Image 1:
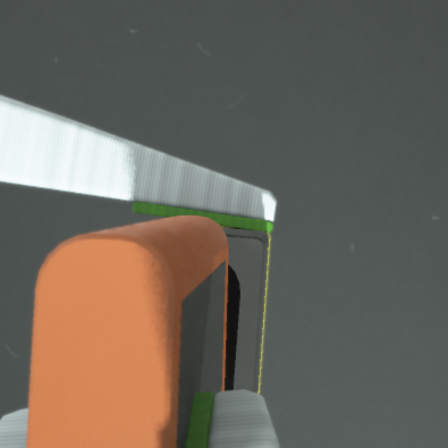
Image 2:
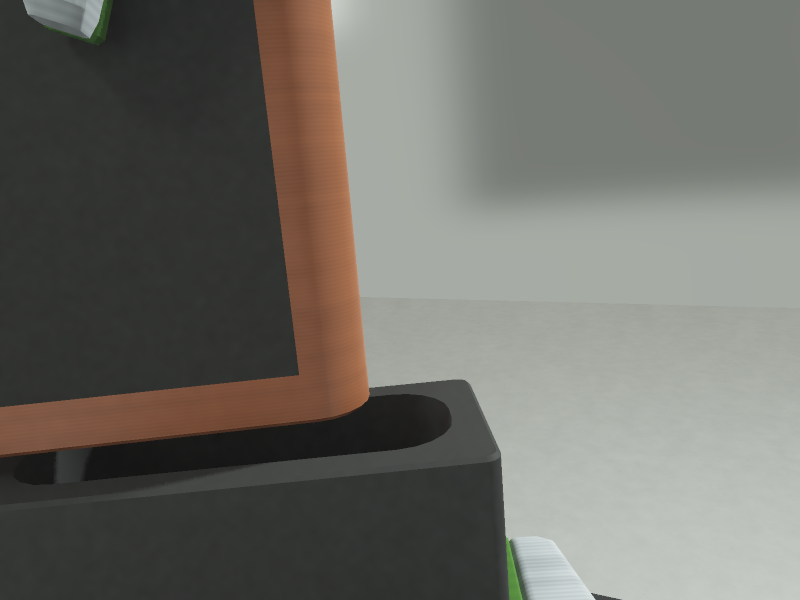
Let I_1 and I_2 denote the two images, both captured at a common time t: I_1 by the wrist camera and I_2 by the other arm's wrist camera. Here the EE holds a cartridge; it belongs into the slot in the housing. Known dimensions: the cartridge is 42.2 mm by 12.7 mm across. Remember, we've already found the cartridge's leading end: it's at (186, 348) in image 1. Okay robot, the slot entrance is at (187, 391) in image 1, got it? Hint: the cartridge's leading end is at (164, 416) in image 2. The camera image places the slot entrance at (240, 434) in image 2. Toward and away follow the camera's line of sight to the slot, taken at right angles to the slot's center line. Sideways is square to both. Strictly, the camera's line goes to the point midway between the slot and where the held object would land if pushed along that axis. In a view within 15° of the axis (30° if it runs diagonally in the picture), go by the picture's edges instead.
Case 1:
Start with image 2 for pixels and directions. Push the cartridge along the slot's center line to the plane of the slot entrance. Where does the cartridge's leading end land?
(169, 443)
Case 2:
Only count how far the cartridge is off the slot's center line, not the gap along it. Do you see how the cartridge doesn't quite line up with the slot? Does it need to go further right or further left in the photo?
It needs to go further right.
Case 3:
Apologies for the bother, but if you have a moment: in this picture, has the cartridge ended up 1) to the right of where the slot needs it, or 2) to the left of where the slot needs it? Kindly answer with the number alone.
2
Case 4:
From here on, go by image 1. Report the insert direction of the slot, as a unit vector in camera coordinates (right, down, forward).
[0.06, 0.12, 0.99]
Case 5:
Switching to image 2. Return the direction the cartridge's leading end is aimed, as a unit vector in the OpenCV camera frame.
[0.08, 0.97, 0.22]
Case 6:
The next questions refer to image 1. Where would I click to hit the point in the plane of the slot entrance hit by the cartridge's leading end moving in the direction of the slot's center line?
(188, 344)
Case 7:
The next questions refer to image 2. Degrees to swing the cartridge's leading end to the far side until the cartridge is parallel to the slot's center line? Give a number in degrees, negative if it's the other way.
0
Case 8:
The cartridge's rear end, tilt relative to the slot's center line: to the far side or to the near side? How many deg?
0°
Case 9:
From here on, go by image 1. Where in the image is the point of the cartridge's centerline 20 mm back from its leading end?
(163, 381)
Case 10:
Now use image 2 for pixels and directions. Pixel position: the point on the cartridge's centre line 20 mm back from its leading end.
(131, 222)
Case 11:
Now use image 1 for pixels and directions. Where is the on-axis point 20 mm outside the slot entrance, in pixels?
(166, 431)
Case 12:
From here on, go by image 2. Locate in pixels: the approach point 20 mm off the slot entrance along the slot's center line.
(212, 244)
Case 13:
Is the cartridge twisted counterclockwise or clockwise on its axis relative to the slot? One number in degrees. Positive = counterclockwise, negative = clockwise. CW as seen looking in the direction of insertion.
3
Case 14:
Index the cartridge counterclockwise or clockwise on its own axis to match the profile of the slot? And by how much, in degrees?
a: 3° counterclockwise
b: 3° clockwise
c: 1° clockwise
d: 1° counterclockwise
b
